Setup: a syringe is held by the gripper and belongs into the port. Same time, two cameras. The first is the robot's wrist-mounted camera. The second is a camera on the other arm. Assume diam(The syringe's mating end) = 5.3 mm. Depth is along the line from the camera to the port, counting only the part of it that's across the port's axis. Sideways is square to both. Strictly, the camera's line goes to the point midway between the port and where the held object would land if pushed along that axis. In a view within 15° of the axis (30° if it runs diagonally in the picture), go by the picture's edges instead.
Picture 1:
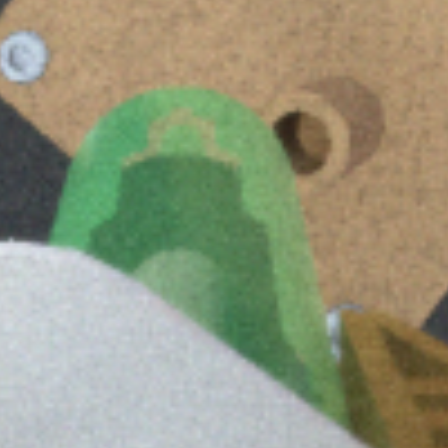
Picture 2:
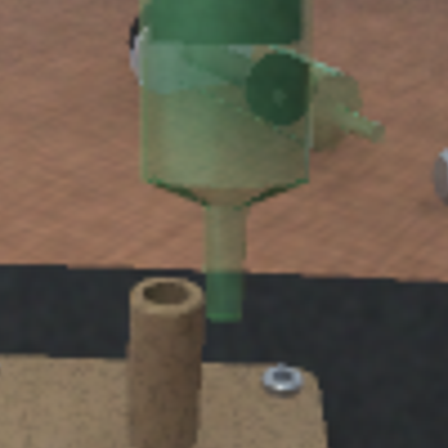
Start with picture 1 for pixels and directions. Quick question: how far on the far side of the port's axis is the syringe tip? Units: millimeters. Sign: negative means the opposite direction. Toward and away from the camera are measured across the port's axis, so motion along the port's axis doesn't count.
+10.2
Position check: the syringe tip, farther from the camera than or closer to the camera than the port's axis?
Farther
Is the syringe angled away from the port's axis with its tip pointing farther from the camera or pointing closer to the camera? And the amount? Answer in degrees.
11 deg farther
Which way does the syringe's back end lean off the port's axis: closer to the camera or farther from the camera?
Closer
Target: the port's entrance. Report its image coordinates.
[299, 143]
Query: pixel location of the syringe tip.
[182, 147]
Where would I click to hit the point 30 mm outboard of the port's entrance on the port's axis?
[217, 187]
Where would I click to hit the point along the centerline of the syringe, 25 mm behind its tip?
[180, 238]
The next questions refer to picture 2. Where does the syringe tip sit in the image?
[224, 317]
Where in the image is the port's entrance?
[167, 293]
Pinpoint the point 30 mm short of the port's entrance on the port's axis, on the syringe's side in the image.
[173, 65]
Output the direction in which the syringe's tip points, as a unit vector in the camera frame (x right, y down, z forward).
[0.00, 0.97, 0.25]
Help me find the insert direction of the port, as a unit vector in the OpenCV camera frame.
[-0.01, 0.84, 0.54]
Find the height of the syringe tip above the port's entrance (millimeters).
1.8
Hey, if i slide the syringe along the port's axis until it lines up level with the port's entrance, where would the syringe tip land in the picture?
[223, 330]
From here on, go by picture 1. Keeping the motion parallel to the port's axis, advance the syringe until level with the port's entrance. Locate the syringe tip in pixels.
[187, 145]
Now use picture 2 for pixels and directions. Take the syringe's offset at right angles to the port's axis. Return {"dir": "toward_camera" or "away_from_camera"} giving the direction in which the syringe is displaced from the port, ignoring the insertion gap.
{"dir": "toward_camera"}
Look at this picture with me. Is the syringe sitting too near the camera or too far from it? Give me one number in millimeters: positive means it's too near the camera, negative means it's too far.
+8.4 mm
